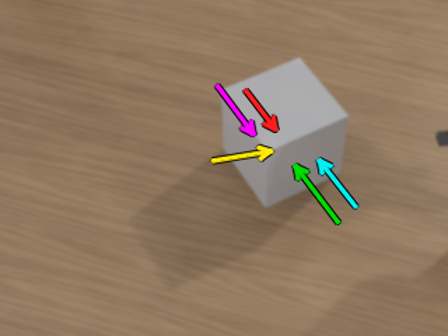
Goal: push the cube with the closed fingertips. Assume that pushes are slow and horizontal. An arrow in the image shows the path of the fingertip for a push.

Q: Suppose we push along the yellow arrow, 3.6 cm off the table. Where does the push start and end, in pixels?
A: From (213, 160) to (270, 151)

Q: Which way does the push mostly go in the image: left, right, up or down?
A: right

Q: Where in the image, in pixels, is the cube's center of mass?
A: (282, 133)

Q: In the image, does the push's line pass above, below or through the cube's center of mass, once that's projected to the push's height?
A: Below it

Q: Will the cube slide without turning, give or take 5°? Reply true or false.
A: false
